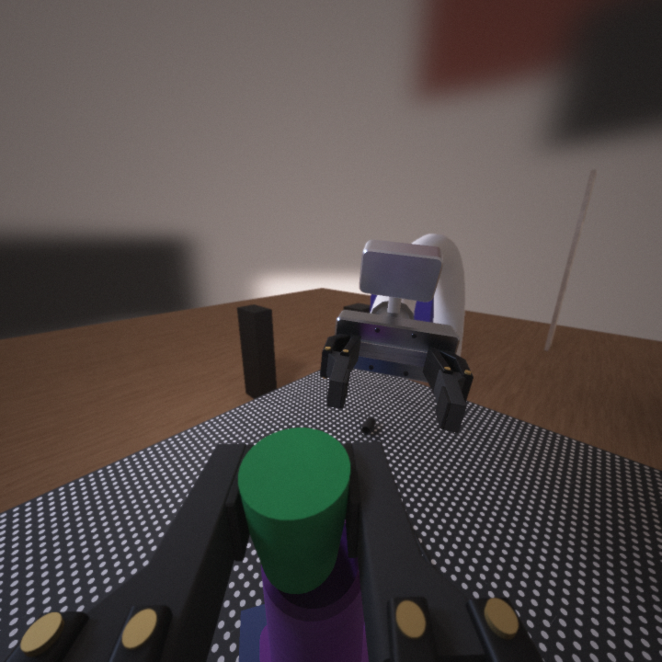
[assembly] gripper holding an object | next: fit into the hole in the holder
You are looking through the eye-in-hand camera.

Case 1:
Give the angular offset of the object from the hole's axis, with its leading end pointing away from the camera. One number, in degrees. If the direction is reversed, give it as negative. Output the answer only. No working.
3.2
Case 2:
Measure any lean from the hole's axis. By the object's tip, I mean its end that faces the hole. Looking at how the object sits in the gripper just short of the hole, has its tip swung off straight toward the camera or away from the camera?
Its tip has swung 3.2° away from the camera.
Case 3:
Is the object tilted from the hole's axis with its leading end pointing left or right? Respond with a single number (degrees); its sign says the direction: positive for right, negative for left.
0.3
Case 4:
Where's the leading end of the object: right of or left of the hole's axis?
left
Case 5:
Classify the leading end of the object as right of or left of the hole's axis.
left
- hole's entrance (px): (315, 552)
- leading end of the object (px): (300, 547)
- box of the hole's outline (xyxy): [270, 512, 359, 608]
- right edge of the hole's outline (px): (358, 547)
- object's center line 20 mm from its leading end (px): (297, 501)
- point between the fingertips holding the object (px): (300, 468)
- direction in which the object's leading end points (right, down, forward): [0.00, 0.93, 0.36]
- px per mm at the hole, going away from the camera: 3.4
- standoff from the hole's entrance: 3.6 mm
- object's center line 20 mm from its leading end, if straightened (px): (297, 497)
